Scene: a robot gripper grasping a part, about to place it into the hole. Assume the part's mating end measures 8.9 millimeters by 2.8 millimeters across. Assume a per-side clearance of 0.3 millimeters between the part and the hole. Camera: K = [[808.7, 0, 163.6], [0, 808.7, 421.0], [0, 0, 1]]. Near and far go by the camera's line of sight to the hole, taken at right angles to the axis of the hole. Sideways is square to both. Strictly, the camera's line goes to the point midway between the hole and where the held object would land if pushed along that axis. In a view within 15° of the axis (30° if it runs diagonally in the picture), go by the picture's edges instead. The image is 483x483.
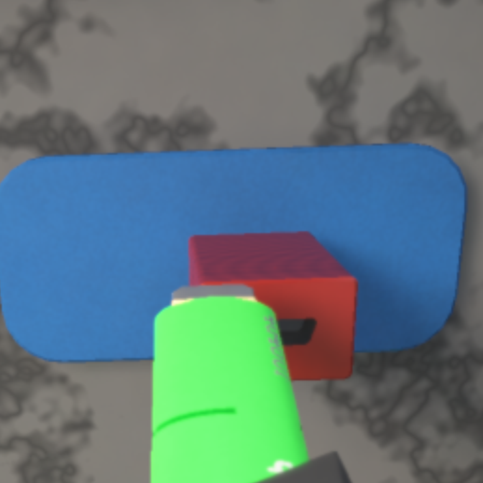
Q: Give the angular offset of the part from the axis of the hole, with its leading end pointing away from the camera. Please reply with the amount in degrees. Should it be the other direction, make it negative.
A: -11
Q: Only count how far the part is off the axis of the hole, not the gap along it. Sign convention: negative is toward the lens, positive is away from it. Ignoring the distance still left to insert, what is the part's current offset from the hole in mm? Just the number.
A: -9
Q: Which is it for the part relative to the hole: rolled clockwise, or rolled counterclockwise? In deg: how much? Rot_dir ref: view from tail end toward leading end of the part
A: counterclockwise, 1°
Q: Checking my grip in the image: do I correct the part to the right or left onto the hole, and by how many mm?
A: Right, 5 mm
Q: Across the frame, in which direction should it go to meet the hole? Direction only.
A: right
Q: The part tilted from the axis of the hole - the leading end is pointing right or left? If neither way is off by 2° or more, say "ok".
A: right
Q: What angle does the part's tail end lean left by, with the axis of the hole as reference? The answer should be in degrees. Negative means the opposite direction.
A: 5
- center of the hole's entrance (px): [277, 332]
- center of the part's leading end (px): [212, 294]
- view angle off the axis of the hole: 19°
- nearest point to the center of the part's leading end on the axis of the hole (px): [284, 347]
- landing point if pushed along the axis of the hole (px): [209, 281]
